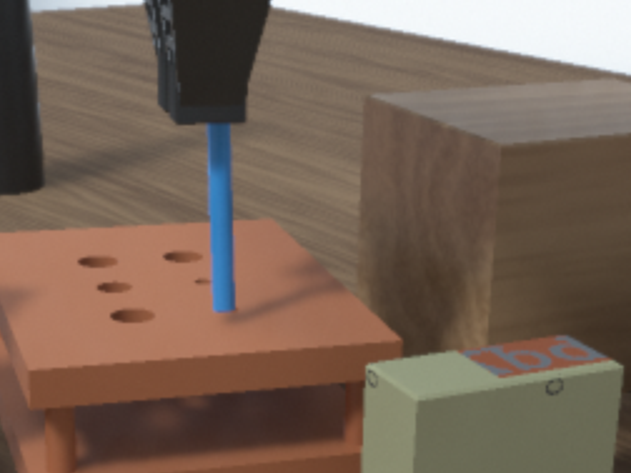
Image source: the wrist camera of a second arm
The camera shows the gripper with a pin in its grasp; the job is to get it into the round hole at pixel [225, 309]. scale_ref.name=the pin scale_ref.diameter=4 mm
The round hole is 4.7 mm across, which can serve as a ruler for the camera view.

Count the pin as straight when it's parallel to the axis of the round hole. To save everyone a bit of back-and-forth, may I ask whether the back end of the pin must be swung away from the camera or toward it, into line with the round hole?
Toward

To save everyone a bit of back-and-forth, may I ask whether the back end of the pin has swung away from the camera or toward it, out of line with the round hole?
Away

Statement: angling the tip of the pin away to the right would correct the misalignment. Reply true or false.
false

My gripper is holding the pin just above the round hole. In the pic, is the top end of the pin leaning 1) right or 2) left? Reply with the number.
2

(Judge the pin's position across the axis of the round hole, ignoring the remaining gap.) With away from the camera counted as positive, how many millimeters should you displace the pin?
7.4 mm
